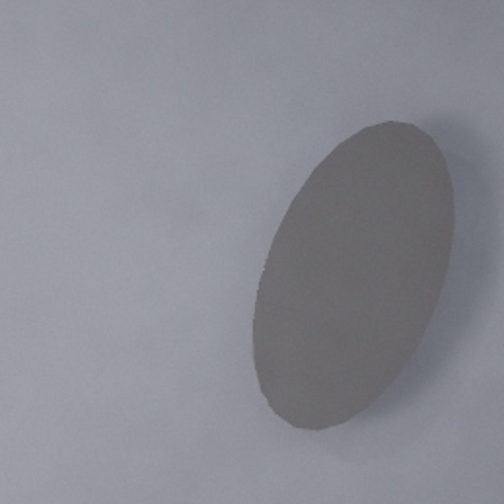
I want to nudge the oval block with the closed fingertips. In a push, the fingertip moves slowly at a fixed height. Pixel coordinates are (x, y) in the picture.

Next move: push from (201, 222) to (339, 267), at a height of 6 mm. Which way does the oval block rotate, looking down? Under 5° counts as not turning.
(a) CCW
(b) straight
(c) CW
b
